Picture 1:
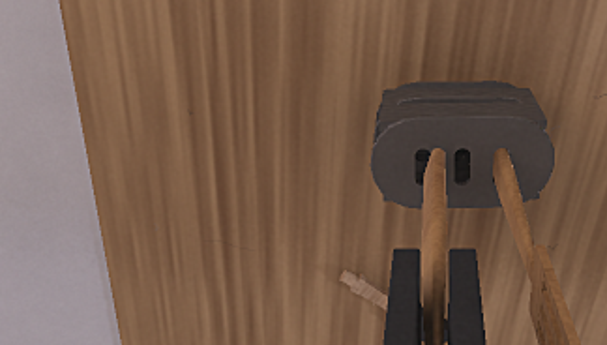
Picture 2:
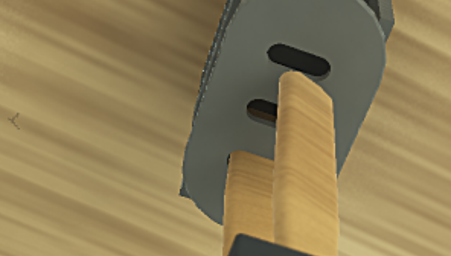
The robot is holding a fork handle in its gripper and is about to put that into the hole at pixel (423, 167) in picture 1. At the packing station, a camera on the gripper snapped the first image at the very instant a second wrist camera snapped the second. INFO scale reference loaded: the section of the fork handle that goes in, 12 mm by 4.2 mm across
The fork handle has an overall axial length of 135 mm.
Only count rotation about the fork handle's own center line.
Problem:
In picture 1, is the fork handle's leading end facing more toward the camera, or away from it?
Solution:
away
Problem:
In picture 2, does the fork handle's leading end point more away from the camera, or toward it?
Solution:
away
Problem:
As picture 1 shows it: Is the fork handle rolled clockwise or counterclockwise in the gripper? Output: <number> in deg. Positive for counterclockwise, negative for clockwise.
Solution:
-18
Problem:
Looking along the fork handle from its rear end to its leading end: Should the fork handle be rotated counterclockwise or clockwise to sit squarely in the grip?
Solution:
counterclockwise
